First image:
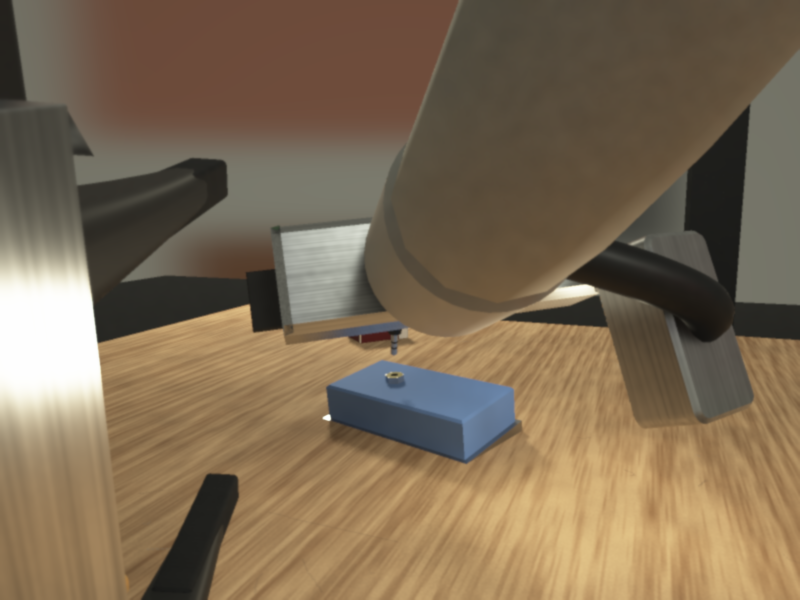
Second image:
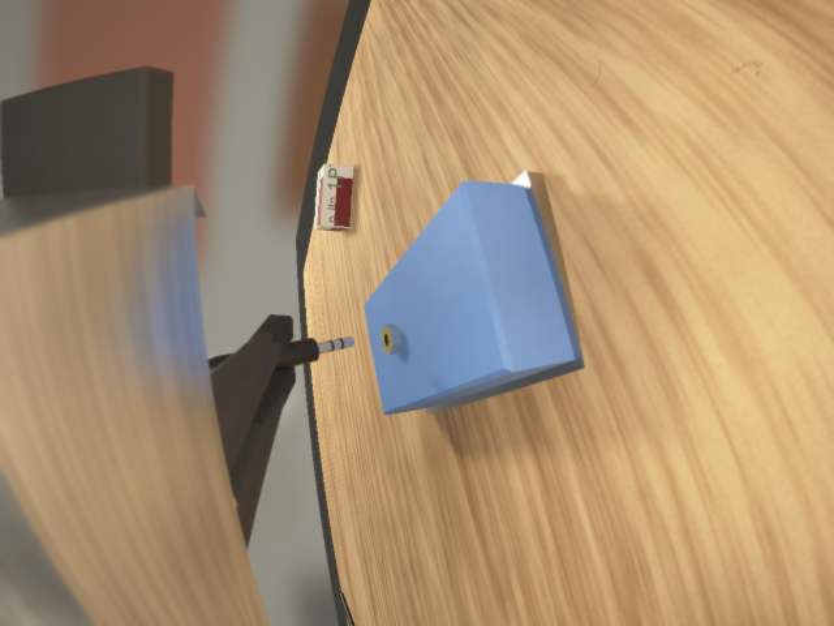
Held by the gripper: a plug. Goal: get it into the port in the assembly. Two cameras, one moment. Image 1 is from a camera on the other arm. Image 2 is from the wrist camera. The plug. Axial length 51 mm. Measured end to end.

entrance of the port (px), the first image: (394, 374)
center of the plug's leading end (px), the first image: (393, 354)
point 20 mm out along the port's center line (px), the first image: (391, 338)
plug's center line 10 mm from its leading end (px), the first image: (394, 338)
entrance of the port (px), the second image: (386, 339)
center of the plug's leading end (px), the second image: (352, 341)
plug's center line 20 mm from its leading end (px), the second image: (295, 353)
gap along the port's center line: 11.4 mm
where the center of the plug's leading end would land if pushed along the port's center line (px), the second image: (386, 337)
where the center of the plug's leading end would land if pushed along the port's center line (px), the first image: (395, 374)
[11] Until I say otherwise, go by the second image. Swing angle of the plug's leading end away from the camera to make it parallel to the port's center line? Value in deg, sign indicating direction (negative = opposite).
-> -17
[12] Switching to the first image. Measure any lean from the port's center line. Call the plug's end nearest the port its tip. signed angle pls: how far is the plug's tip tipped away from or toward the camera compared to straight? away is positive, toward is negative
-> +17°
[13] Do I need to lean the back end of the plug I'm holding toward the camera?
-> No.
